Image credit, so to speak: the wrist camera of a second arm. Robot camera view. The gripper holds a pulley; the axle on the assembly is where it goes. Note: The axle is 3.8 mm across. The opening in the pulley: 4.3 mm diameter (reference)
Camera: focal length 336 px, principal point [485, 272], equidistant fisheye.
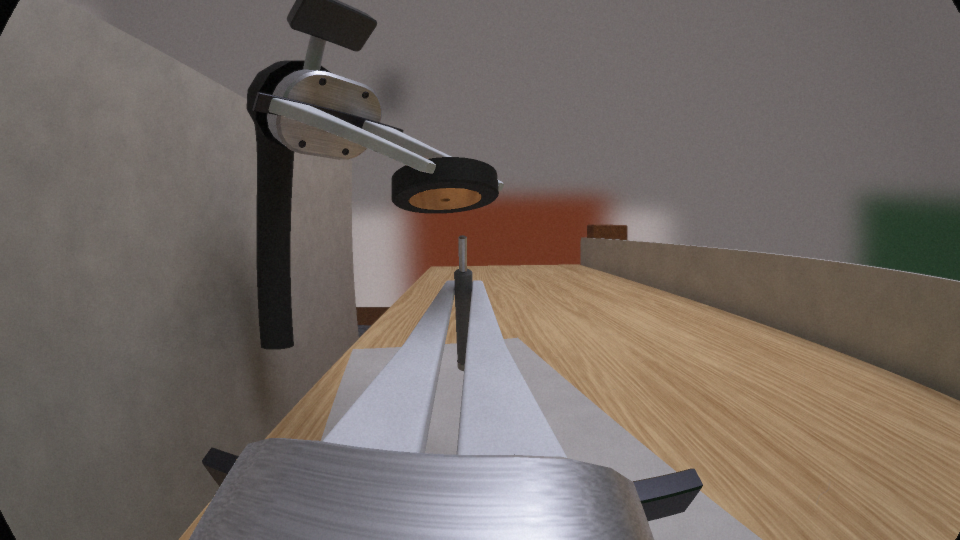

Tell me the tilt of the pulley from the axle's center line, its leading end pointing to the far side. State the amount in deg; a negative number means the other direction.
-30

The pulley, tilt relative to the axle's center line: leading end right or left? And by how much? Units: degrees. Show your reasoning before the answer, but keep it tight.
Leading end at [445, 200]
10 mm back along its center line: [444, 177]
If it were straight, that would be at [444, 176]
The difference has a component of 0.9 px left
At about 2.4 px/mm, that's 0.9 / 2.4 = 0.4 mm
Its back end leans asin(0.4 / 10) = 2° that way, so its leading end points right
So: 2° right

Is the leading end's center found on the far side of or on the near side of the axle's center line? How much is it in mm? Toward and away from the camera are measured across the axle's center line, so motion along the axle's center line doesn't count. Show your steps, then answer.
Leading end at [445, 200], axle at [462, 236]
Gap along the axis ≈ 18.0 mm
Pushed straight on, it lands at [446, 240]
Its miss has a component of 4.0 px to the near side
Scale that way ≈ 0.76 px/mm
Offset = 4.0 / 0.76 = 5.3 mm
So: 5.3 mm to the near side
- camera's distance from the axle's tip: 15.1 cm
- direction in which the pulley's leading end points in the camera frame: [0.07, 0.99, -0.08]
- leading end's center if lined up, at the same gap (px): [462, 196]
